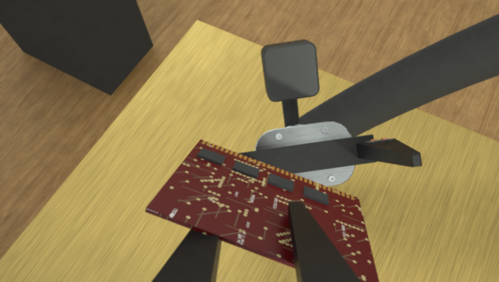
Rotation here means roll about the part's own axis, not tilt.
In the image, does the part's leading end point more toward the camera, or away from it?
away
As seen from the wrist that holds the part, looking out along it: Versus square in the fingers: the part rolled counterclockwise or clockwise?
clockwise
